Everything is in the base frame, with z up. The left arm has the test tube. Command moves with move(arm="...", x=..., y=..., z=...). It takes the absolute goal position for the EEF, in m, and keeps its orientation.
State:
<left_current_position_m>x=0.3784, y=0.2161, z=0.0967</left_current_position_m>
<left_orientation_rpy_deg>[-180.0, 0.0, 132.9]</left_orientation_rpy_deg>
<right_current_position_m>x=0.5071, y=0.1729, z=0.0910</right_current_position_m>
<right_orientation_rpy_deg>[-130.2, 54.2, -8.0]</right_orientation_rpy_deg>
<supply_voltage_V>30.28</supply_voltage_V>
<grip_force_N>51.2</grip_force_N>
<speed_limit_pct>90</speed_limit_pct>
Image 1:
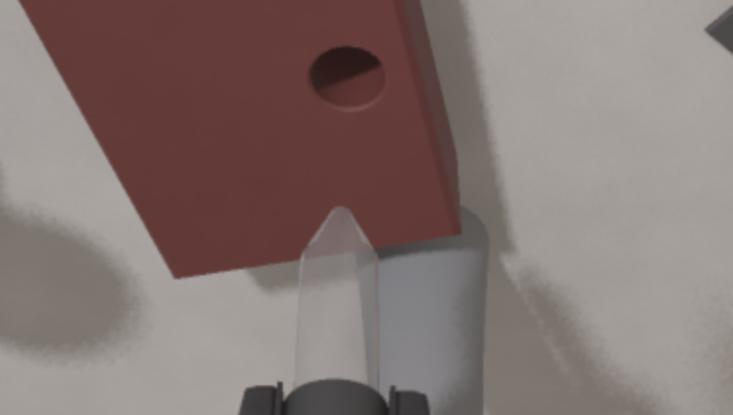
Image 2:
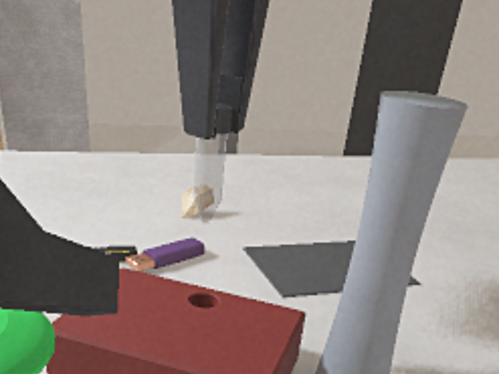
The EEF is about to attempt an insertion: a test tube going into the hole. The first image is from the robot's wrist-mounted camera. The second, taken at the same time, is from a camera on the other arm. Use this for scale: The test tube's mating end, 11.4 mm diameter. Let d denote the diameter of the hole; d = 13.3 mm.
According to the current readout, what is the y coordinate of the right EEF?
0.1729 m
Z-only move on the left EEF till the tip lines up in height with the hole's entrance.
move(arm="left", x=0.3784, y=0.2161, z=0.0612)
